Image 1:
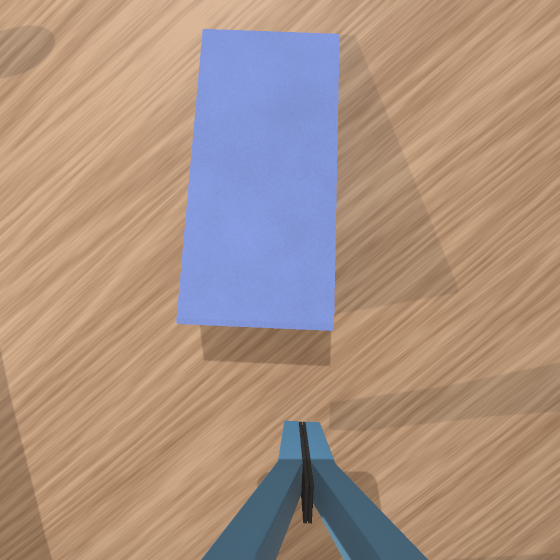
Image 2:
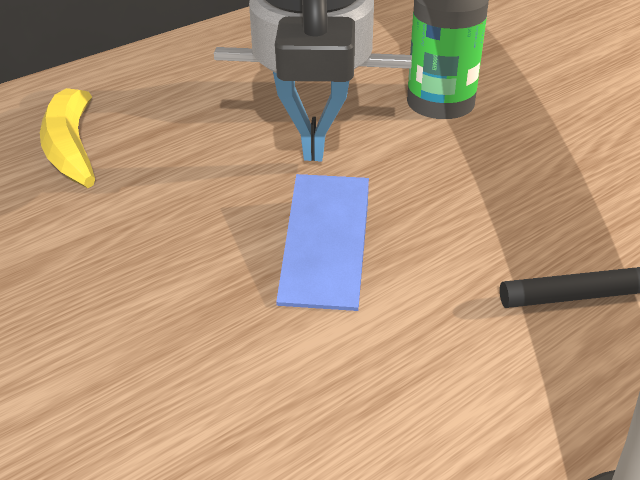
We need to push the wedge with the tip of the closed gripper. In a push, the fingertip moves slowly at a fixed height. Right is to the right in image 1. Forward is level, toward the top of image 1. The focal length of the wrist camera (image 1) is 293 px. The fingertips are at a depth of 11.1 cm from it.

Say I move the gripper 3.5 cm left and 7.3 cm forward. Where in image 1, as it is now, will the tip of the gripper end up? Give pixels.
[204, 240]

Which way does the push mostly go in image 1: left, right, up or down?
up

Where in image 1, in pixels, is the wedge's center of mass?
[263, 212]

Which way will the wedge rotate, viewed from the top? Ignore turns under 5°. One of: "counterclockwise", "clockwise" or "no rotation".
clockwise
